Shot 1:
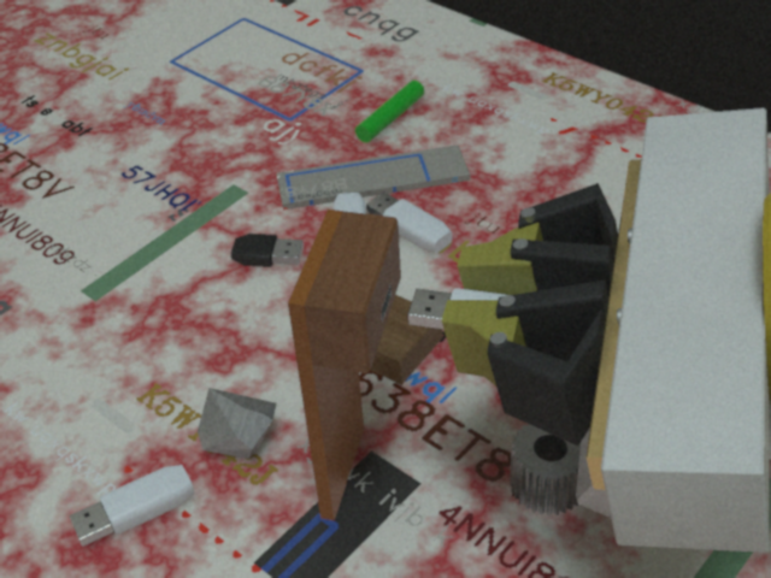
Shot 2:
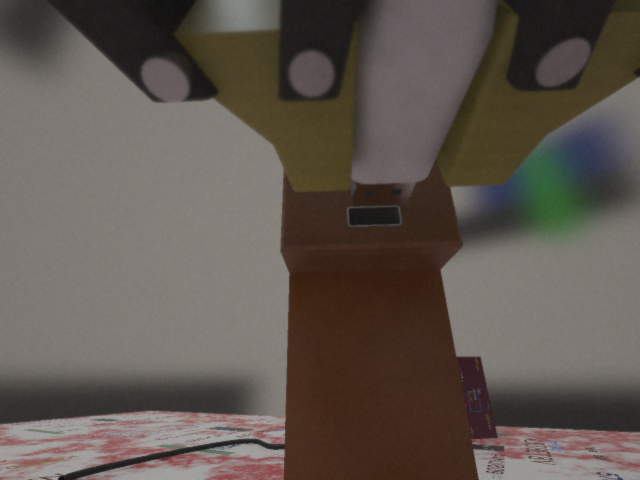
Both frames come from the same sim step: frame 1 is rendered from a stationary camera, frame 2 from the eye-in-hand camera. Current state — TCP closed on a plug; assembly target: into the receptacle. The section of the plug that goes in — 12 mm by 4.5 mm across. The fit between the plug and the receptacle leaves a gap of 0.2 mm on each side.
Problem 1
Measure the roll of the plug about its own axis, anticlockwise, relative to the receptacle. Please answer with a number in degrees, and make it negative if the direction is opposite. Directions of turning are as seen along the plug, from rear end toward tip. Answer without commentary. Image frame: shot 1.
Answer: 0.0
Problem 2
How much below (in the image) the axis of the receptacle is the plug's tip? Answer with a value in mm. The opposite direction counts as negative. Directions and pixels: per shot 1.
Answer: 0.0
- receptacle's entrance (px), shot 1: [386, 302]
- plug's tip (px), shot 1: [412, 306]
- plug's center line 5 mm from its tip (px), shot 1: [427, 308]
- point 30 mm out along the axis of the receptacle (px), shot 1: [481, 315]
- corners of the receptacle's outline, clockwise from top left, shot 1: [390, 283], [391, 294], [382, 321], [381, 310]
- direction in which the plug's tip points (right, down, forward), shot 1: [-0.97, -0.13, 0.20]
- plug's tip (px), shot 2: [378, 197]
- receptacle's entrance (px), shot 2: [374, 215]
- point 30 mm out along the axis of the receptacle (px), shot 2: [396, 124]
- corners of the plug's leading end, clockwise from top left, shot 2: [350, 190], [404, 188], [407, 205], [351, 207]
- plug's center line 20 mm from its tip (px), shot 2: [394, 132]
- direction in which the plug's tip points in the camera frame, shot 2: [0.04, 0.41, 0.91]
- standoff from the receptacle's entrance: 8.3 mm
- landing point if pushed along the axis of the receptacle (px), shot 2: [374, 215]
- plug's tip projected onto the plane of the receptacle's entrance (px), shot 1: [386, 302]
